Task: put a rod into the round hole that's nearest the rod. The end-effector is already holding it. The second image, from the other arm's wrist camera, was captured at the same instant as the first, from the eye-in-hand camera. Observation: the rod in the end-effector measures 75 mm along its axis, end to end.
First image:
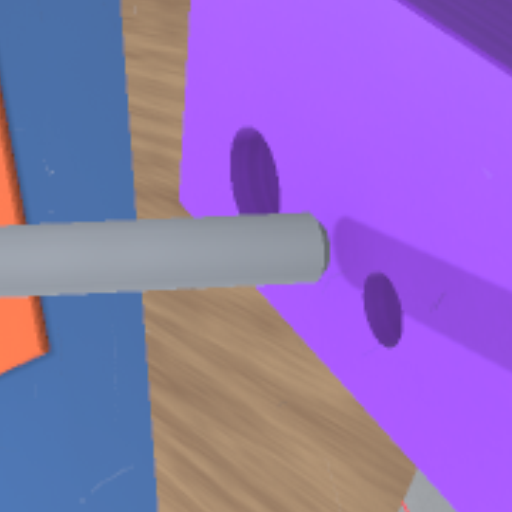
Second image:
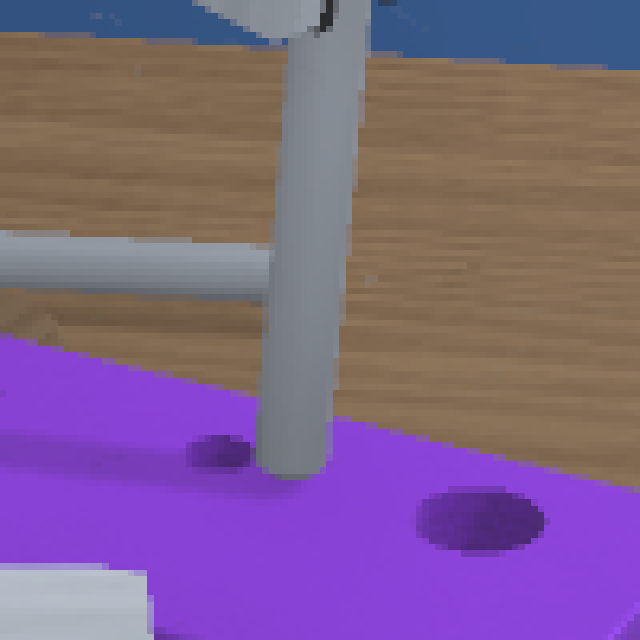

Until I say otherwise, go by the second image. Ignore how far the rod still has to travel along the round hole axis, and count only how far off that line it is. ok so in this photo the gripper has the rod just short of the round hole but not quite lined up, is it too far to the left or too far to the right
too far to the right
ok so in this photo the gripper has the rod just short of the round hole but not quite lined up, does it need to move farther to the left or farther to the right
farther to the left
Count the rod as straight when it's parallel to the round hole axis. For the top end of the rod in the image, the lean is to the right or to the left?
right
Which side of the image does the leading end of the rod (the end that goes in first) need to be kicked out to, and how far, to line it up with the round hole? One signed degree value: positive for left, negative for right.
-5°
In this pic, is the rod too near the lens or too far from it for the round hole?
Too near
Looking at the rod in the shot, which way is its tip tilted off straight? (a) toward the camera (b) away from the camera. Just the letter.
b
